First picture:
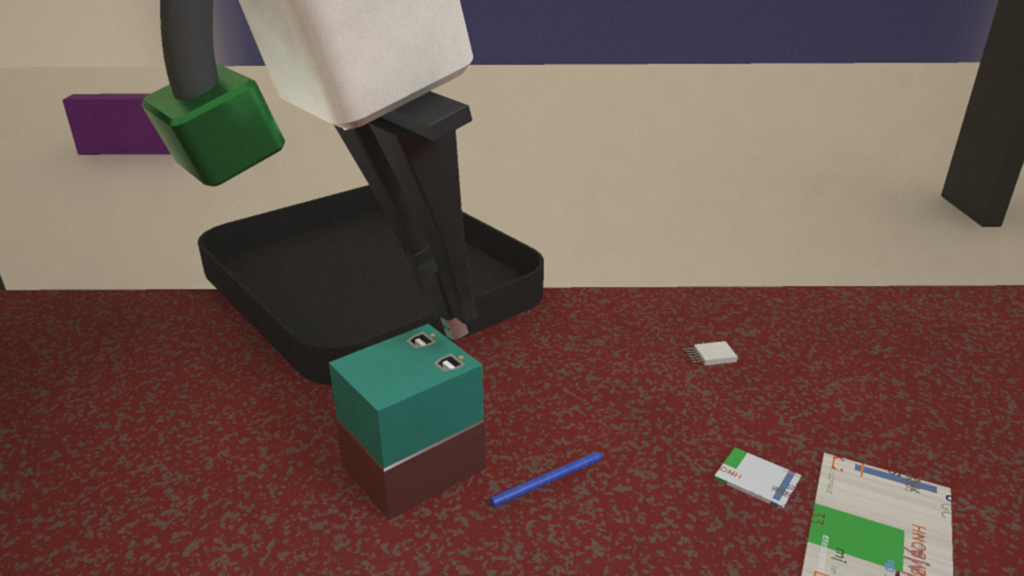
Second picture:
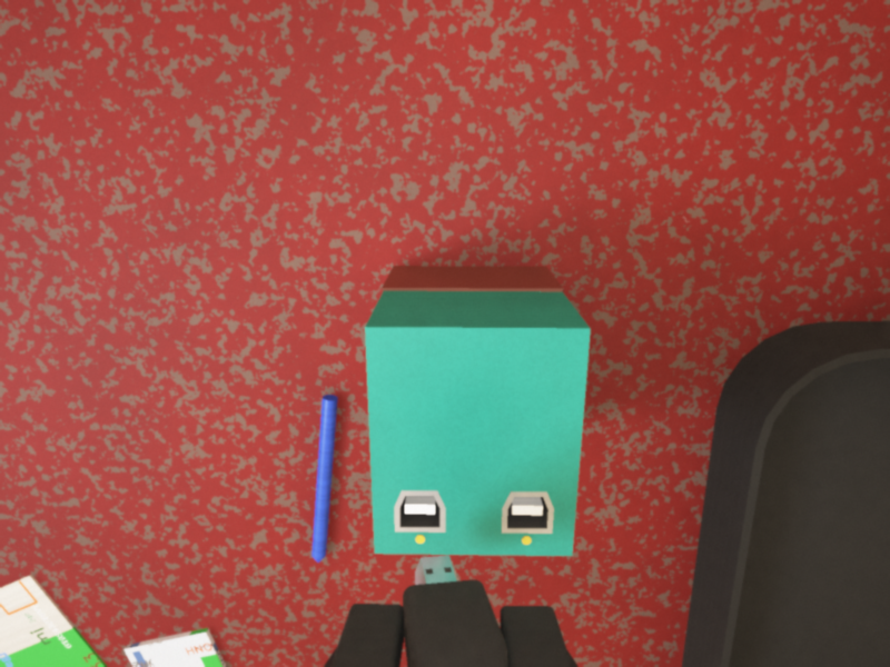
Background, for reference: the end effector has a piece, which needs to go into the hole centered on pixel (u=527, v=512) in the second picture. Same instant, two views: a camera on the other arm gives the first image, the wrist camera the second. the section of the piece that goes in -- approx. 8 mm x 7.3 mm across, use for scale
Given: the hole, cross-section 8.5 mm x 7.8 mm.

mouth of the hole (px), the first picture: (420, 340)
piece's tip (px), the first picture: (457, 334)
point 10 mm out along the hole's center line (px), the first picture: (419, 322)
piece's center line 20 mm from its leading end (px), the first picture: (443, 295)
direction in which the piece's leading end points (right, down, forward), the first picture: [0.25, 0.85, 0.46]
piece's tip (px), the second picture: (435, 573)
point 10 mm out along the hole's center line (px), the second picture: (534, 543)
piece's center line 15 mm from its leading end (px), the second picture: (446, 618)
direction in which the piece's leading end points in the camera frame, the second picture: [-0.14, -0.12, 0.98]
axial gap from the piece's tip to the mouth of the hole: 10.0 mm
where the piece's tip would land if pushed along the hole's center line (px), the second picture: (436, 540)
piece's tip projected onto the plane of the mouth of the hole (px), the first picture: (457, 353)

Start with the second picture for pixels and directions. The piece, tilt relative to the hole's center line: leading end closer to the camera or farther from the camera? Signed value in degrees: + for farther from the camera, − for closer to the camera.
10

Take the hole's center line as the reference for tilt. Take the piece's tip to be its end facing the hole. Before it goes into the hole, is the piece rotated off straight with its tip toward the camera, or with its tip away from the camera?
It's rotated with its tip away from the camera.

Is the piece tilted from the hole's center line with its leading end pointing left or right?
left

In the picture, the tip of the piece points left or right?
left

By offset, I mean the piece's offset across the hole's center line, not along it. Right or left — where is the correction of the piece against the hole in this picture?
Right

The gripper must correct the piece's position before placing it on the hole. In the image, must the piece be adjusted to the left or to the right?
To the right

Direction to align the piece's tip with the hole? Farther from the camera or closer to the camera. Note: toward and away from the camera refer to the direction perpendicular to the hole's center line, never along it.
closer

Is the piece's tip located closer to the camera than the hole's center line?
no
